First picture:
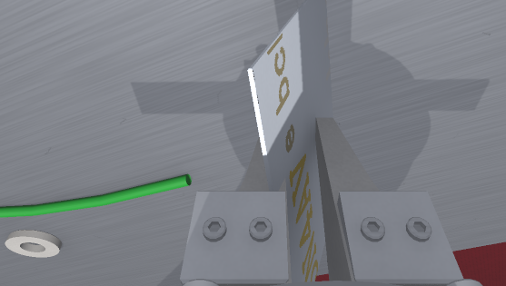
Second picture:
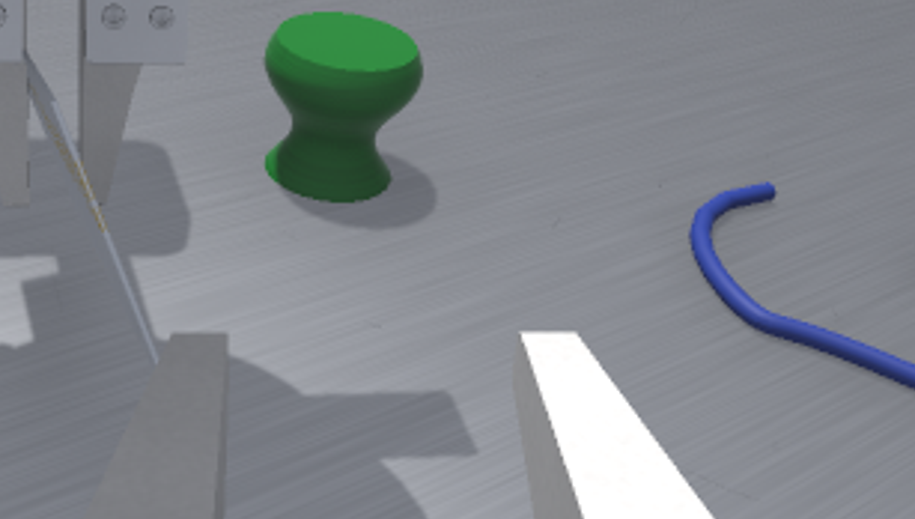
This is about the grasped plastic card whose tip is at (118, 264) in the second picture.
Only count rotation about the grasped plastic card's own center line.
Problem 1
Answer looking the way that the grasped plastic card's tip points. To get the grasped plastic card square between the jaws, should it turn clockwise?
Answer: No
